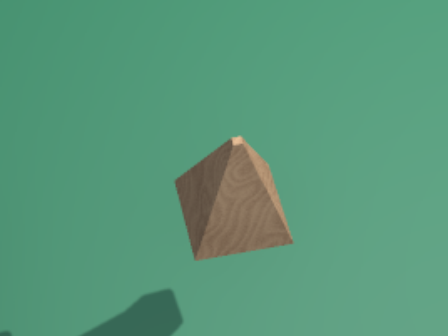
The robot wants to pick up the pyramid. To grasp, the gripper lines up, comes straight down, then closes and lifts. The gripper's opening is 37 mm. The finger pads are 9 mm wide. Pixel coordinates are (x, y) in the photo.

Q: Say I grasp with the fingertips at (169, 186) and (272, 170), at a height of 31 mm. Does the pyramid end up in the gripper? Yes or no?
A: Yes
